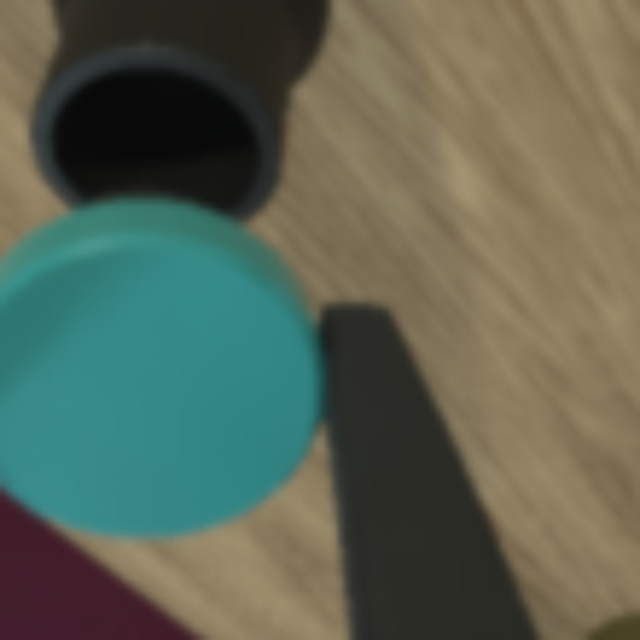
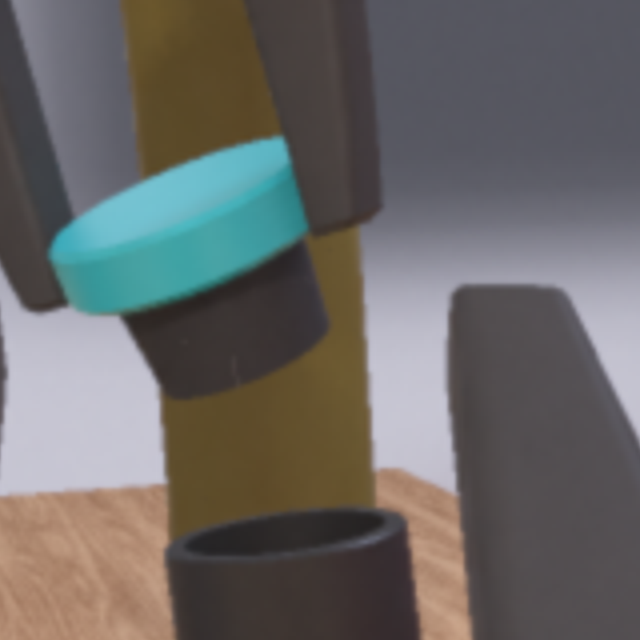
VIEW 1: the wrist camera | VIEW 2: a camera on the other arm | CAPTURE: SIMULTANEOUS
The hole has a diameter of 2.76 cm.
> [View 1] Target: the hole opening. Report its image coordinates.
[154, 152]

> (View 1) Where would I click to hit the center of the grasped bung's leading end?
[142, 285]

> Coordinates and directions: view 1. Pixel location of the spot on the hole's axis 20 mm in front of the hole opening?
[130, 259]

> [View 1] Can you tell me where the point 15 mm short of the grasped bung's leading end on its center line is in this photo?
[142, 355]

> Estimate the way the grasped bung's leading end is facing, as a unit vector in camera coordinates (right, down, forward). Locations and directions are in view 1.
[-0.01, -0.53, 0.85]

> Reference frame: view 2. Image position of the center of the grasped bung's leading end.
[246, 356]

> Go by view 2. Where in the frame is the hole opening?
[284, 532]

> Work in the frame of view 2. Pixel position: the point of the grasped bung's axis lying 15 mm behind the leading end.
[203, 256]

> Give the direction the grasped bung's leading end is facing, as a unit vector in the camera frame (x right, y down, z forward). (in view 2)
[0.37, 0.89, 0.28]

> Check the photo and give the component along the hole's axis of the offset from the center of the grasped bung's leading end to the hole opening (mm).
24.3 mm

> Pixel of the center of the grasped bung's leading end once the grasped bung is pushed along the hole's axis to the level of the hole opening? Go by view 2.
[269, 533]

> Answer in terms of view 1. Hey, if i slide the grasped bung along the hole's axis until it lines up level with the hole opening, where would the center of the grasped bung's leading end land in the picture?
[171, 152]

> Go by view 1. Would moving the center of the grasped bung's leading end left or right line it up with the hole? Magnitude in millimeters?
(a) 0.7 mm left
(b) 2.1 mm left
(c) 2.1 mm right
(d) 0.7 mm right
b

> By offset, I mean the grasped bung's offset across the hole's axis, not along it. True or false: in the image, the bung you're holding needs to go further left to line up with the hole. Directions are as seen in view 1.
True

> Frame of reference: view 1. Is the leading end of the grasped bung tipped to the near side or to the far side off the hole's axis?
Far side

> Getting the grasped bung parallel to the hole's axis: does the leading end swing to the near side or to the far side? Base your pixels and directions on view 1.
Near side

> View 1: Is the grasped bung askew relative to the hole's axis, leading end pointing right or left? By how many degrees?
Left, 5 degrees

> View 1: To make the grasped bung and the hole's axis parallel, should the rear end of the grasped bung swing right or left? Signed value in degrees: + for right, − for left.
-5

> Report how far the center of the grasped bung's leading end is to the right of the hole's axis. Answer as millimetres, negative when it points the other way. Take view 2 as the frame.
-2.1
